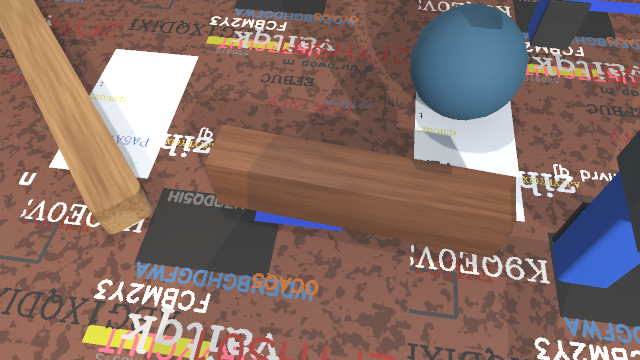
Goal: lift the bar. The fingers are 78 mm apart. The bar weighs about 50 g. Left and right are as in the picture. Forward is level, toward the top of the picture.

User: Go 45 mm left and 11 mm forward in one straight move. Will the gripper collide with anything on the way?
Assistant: No.
